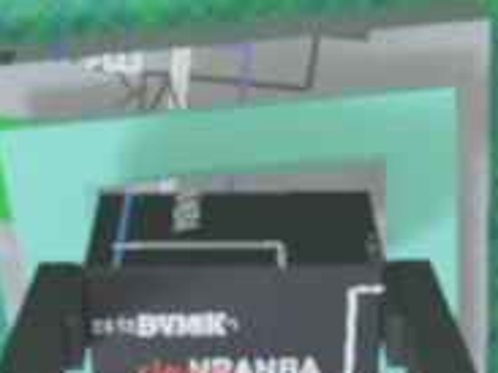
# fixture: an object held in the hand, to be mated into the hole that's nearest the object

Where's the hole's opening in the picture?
(247, 245)
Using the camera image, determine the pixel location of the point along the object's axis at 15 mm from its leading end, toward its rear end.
(235, 296)
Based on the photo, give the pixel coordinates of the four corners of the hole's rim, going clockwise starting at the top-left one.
(94, 190), (385, 163), (390, 296), (118, 321)
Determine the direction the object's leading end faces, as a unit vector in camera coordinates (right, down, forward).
[-0.02, -0.46, 0.89]
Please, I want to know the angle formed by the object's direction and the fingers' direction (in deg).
0°
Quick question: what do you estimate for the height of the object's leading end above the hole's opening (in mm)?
7.7 mm
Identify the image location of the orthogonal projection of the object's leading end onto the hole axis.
(248, 268)
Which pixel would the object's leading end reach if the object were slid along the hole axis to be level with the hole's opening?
(234, 222)
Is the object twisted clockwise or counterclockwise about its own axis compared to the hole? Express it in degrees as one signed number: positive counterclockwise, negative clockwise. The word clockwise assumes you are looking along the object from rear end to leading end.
-5
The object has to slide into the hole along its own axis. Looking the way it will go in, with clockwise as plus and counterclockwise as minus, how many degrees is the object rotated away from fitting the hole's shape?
+5°
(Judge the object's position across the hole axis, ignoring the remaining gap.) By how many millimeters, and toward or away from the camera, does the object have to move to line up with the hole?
4.7 mm away from the camera.
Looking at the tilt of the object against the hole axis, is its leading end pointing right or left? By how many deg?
Right, 1°
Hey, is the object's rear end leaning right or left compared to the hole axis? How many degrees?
Left, 1°
